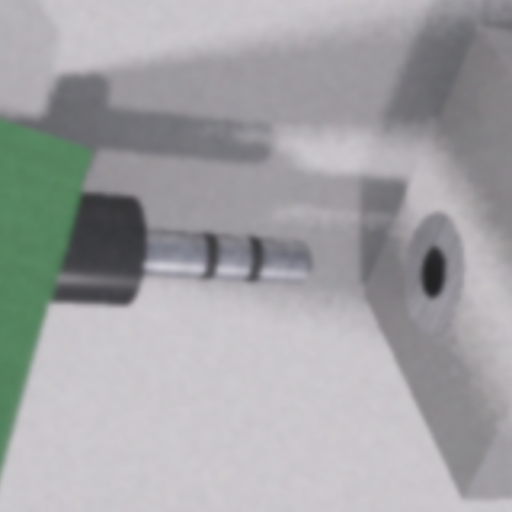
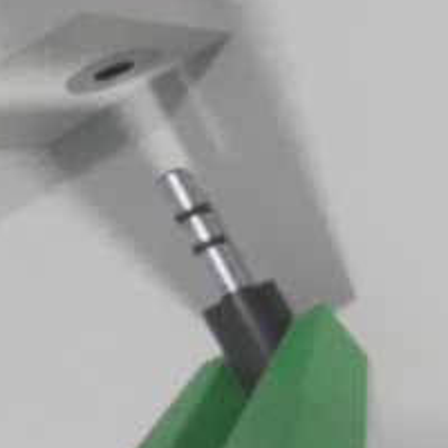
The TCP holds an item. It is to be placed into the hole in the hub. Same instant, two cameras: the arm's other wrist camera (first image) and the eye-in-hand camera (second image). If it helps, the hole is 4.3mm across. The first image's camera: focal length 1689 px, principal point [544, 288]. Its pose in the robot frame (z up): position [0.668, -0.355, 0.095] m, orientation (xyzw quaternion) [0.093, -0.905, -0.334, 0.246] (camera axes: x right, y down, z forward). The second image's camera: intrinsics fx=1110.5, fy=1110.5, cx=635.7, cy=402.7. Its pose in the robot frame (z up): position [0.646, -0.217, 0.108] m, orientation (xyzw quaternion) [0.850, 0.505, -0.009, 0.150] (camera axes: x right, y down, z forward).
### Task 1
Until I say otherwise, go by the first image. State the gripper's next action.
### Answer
It's lined up and straight, so push it straight in.
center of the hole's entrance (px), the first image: [434, 272]
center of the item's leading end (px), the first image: [305, 262]
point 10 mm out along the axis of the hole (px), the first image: [320, 265]
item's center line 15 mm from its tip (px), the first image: [114, 250]
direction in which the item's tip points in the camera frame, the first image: [0.84, 0.05, 0.54]
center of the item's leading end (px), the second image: [170, 173]
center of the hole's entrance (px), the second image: [113, 71]
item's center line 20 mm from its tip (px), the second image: [265, 347]
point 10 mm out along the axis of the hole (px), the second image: [163, 162]
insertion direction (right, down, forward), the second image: [-0.44, -0.89, -0.15]
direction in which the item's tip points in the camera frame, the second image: [-0.44, -0.89, -0.15]
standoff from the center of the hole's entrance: 11 mm
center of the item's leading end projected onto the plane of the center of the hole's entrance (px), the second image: [115, 71]
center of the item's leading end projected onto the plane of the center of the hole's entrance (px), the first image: [433, 270]
